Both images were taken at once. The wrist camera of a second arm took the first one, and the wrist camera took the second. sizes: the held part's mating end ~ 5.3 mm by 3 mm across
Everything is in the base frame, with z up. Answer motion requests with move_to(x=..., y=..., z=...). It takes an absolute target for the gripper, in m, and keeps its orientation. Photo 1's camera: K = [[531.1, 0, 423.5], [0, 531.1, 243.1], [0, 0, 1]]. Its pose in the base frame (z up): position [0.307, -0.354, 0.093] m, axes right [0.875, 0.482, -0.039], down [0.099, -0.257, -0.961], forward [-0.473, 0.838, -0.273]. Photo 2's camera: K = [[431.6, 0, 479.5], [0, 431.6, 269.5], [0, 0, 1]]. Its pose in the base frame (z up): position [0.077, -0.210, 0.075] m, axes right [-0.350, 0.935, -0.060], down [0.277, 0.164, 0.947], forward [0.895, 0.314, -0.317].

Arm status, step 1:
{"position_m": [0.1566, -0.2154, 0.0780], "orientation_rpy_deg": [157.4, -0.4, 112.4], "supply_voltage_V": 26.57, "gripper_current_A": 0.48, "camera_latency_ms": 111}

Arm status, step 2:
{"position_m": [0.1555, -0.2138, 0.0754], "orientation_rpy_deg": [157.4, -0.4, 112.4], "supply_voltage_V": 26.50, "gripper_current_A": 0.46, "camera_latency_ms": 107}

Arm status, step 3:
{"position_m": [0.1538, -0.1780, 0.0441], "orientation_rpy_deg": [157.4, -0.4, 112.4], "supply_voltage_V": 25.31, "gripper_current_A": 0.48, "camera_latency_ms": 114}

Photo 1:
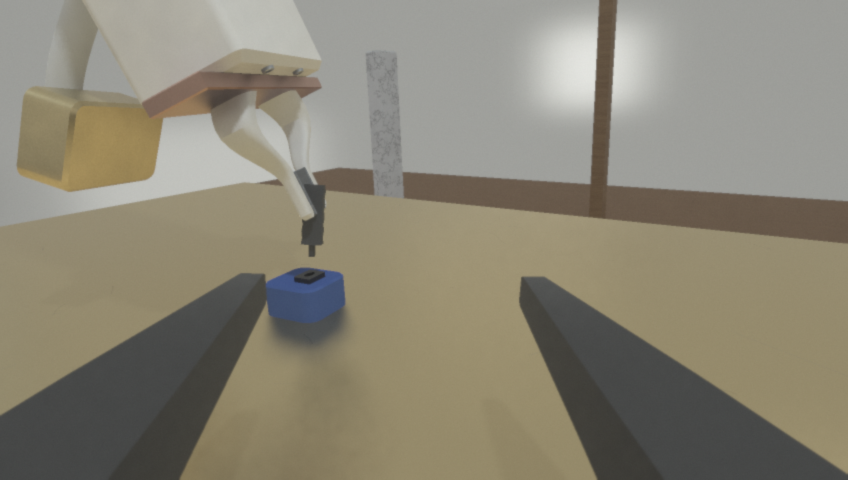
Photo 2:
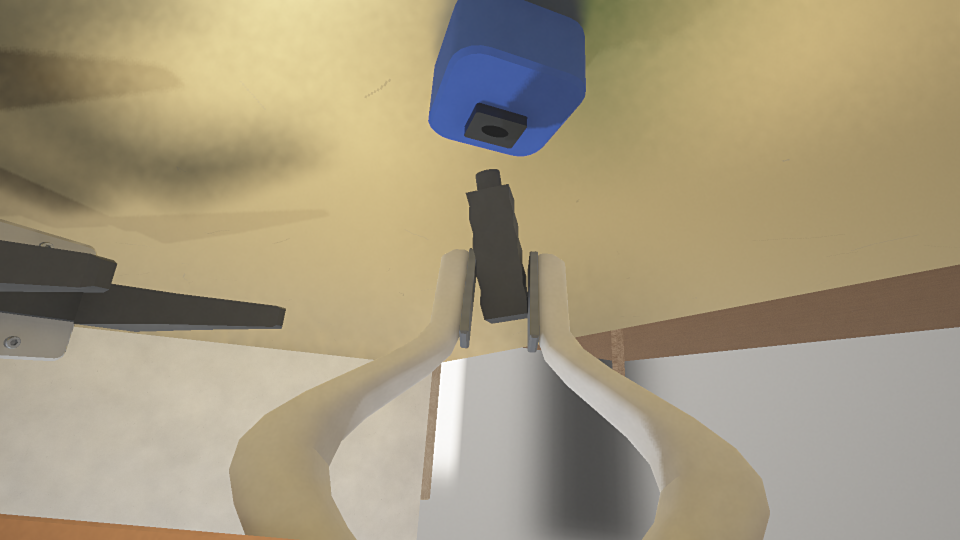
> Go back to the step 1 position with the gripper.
move_to(x=0.1566, y=-0.2154, z=0.0780)
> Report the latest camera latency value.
114 ms
